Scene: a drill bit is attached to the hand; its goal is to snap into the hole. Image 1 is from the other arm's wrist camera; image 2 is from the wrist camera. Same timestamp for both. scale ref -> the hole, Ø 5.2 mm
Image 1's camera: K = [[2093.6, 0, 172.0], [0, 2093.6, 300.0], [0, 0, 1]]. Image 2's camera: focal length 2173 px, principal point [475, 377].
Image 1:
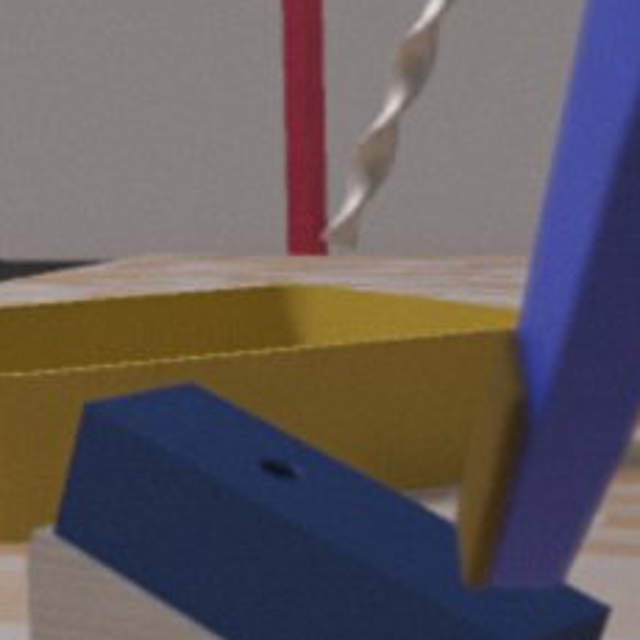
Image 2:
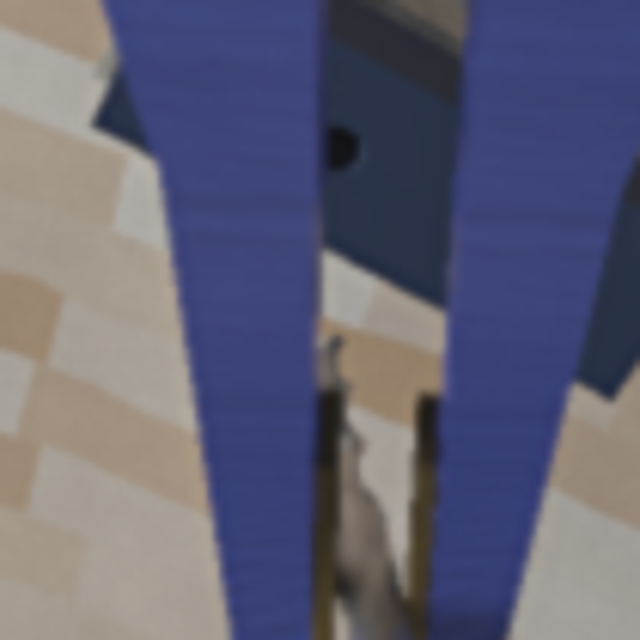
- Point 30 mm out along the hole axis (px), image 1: [343, 247]
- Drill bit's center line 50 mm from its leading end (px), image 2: [370, 594]
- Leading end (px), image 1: [338, 243]
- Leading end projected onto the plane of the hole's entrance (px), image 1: [270, 492]
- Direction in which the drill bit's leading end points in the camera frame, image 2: [-0.14, -0.39, 0.91]
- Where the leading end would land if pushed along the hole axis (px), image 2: [336, 222]
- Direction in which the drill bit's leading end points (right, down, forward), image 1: [-0.35, 0.90, 0.26]
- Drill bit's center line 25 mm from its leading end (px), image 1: [420, 44]
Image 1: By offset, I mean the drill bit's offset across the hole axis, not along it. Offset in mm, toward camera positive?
8.5 mm
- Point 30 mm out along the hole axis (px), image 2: [325, 259]
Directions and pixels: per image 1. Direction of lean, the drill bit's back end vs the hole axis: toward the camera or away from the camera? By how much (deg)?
Away, 3.2°
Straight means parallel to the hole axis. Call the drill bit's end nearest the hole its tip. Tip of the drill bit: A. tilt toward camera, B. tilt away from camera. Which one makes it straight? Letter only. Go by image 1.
B
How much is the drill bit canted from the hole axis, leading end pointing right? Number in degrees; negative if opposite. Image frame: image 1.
-6.9
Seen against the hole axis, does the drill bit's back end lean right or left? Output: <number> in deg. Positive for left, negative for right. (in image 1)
-6.9
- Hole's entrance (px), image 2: [337, 150]
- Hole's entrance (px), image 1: [281, 469]
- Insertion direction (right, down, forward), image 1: [-0.23, 0.92, 0.31]
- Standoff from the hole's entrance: 32.6 mm
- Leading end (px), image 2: [323, 349]
